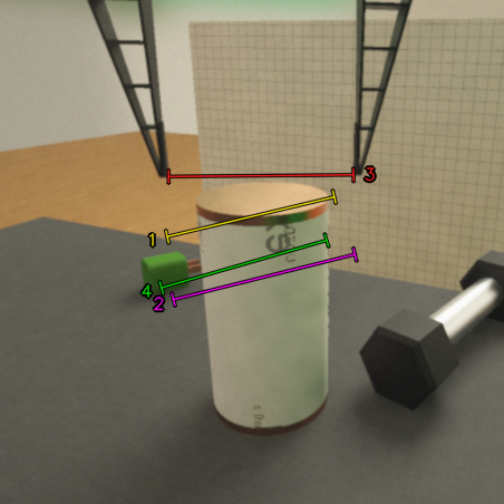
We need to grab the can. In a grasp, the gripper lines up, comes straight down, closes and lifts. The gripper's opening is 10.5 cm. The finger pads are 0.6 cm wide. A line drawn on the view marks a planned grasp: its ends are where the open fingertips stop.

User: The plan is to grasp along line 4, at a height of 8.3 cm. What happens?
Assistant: It's held firmly, and lifts cleanly.
